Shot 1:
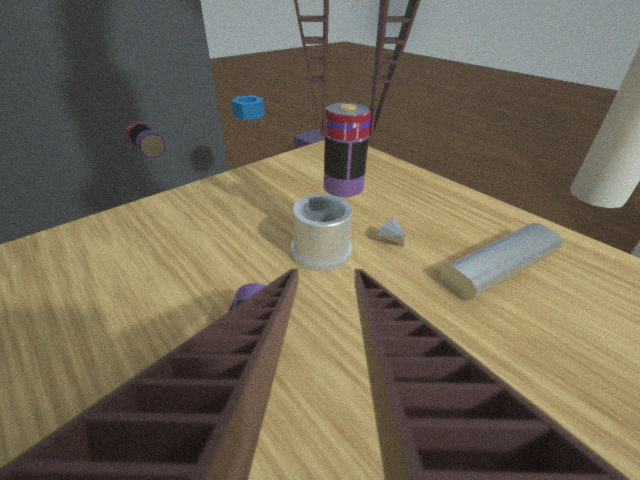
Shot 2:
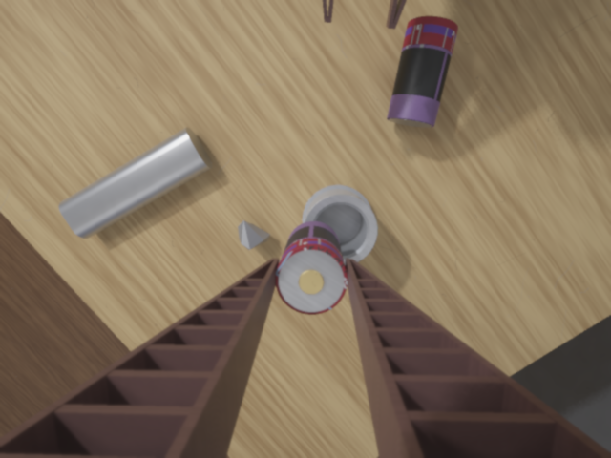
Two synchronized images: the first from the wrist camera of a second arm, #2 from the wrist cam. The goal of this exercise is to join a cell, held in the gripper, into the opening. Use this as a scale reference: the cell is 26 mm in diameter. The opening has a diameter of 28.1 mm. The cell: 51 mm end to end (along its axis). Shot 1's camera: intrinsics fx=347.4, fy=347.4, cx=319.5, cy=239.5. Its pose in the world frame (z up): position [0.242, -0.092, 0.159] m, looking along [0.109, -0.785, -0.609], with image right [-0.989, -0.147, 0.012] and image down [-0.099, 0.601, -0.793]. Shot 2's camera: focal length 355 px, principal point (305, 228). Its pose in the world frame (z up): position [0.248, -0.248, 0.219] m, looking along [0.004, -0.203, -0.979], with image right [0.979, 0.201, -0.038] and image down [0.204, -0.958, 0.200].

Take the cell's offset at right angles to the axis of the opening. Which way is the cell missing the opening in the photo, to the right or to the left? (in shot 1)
It's missing it to the right.
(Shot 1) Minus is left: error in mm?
13.4 mm
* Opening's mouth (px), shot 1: (322, 208)
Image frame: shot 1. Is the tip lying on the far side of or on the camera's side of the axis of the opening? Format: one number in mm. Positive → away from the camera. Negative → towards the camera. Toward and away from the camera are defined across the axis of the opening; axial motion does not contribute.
6.8
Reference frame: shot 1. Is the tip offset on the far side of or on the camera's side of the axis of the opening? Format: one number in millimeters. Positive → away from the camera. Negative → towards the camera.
6.8
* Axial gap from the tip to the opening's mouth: 12.4 mm
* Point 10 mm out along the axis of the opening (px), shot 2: (341, 235)
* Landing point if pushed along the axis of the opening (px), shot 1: (342, 203)
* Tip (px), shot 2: (313, 246)
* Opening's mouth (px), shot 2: (340, 231)
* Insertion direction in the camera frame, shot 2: [0.04, -0.20, 0.98]
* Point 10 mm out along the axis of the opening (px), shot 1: (322, 195)
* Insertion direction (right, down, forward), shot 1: [-0.01, 0.79, 0.61]
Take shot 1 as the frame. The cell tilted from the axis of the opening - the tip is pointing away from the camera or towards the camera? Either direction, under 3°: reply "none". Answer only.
none
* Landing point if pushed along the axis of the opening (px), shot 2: (313, 240)
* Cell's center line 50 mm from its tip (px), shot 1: (348, 108)
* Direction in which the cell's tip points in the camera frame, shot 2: [0.04, -0.20, 0.98]
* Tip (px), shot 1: (343, 187)
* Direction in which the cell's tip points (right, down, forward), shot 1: [-0.01, 0.79, 0.61]
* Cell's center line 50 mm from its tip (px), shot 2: (311, 281)
